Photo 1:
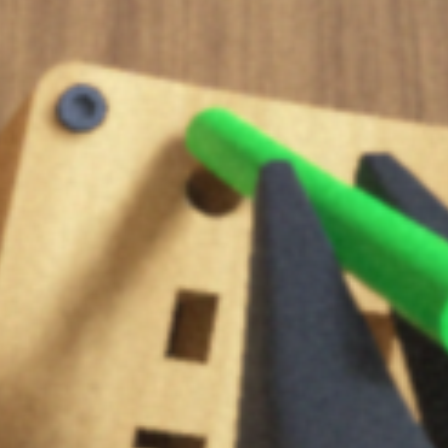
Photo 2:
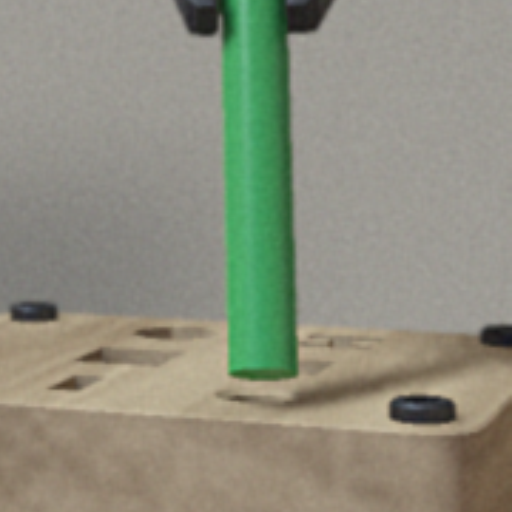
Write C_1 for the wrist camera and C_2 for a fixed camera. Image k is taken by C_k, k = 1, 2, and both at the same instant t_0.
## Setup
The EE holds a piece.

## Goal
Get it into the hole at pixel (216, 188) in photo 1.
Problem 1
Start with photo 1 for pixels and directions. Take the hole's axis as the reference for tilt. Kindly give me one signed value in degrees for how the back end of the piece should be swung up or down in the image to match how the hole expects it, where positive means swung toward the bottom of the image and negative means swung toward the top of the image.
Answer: -21.4°
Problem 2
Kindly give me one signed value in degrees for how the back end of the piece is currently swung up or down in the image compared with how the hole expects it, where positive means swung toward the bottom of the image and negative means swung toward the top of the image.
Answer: +21.4°
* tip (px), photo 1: (213, 134)
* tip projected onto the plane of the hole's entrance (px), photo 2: (263, 406)
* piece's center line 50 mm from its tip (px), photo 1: (383, 251)
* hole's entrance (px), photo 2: (258, 394)
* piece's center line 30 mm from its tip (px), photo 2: (255, 74)
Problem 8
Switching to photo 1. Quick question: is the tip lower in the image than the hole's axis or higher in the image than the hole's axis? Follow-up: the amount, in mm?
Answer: higher, 5.9 mm
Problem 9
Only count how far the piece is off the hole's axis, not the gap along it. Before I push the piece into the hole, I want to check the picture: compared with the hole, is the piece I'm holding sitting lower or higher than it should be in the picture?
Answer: higher
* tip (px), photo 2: (263, 374)
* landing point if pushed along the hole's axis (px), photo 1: (206, 138)
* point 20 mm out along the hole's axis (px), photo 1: (266, 162)
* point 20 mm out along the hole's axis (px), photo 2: (255, 191)
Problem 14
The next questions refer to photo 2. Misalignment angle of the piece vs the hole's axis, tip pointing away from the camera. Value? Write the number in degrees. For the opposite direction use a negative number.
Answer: -21.5
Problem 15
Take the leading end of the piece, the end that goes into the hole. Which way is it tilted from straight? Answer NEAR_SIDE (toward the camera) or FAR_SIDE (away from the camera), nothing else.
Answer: NEAR_SIDE
